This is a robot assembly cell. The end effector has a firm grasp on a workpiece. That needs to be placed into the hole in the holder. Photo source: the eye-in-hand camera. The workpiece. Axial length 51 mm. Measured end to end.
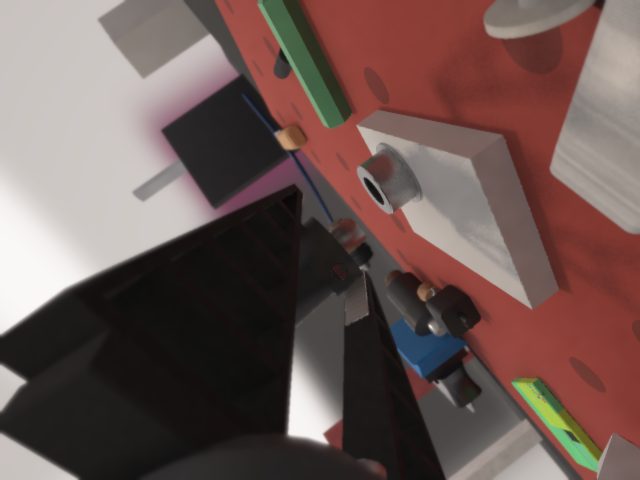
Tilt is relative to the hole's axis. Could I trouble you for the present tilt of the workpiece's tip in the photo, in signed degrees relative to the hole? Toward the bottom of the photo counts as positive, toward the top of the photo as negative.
-6°

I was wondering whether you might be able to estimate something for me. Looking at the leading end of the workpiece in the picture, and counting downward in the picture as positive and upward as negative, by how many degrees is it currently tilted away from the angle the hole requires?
-6°
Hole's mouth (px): [373, 191]
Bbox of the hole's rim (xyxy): [364, 178, 383, 203]
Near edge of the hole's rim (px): [376, 188]
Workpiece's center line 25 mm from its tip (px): [300, 277]
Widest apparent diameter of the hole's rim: 31 px
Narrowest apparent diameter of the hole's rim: 7 px
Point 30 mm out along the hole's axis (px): [302, 243]
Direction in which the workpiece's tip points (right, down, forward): [0.75, -0.66, 0.06]
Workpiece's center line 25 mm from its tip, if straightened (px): [295, 272]
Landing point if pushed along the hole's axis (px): [387, 205]
